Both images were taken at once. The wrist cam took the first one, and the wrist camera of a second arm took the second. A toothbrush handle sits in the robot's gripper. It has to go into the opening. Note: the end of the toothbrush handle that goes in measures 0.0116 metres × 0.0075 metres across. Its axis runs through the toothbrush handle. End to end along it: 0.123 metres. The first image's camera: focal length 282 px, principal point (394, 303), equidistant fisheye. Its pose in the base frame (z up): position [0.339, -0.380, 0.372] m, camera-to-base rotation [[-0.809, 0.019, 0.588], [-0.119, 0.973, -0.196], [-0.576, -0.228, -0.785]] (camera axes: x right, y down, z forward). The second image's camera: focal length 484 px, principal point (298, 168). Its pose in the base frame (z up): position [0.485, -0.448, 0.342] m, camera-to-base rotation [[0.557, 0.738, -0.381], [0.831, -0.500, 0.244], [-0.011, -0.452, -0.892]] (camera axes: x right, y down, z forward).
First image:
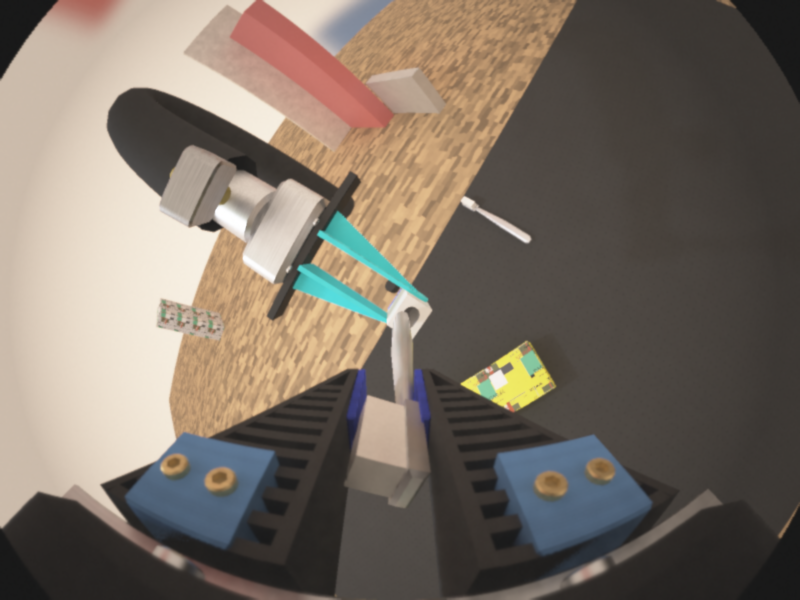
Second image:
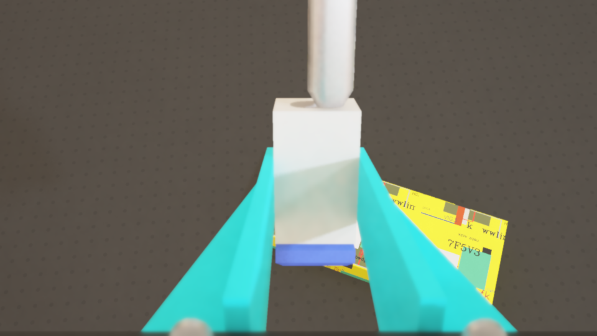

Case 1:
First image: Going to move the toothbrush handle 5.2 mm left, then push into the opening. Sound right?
No. That move goes the wrong way. Roll the toothbrush handle 14 deg clockwise, as seen from its rear end. Move the toothbrush handle 5.2 mm right. Then push it straight in.
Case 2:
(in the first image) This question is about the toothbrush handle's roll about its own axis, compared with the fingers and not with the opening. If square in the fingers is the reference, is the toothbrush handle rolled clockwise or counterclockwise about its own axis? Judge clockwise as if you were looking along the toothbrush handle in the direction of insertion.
Clockwise
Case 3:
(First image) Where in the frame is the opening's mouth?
(409, 317)
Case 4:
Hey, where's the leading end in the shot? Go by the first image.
(400, 319)
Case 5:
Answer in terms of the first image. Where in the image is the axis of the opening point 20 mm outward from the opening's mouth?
(411, 327)
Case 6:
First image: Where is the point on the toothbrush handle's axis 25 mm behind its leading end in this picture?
(401, 332)
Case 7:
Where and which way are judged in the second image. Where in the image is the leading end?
(330, 105)
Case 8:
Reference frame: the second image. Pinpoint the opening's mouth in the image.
(315, 104)
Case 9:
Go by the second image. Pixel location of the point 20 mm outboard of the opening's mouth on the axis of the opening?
(316, 24)
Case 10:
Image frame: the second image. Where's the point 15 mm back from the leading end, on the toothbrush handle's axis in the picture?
(331, 44)
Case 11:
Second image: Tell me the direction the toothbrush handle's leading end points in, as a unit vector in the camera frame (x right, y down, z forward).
[0.00, 0.94, 0.34]
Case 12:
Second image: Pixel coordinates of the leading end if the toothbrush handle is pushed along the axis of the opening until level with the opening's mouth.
(329, 107)
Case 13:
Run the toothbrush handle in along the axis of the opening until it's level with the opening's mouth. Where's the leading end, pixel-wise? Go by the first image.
(400, 318)
